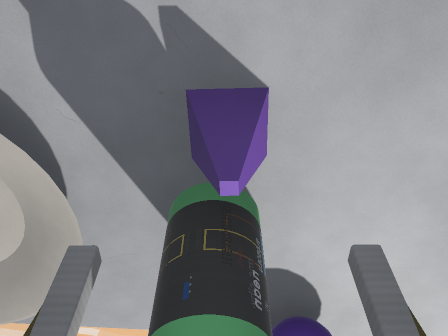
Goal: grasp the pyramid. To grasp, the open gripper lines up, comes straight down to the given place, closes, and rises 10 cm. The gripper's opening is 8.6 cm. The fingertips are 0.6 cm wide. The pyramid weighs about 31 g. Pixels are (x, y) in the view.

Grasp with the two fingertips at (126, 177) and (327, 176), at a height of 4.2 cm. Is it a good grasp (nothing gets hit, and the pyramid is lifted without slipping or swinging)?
Yes
